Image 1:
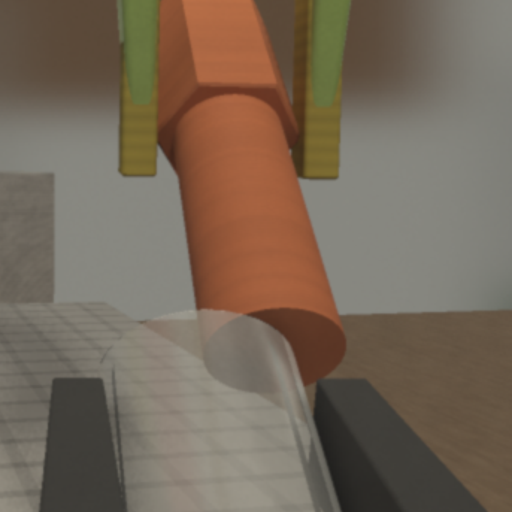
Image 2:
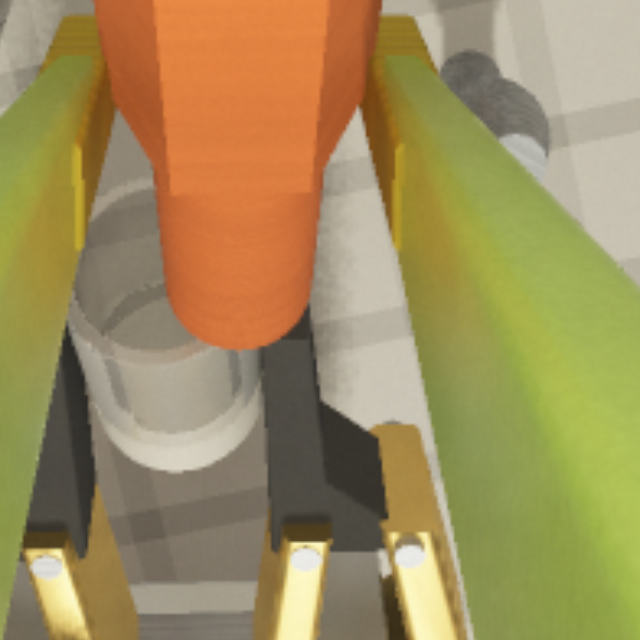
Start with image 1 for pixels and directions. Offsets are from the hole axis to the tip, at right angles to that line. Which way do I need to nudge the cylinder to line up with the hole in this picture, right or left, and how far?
Left, 11 mm
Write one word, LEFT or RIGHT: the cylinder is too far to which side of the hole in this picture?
RIGHT
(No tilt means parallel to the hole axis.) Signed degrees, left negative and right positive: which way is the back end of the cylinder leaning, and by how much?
+3°
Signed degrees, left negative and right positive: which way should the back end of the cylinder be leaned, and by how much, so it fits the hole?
-3°
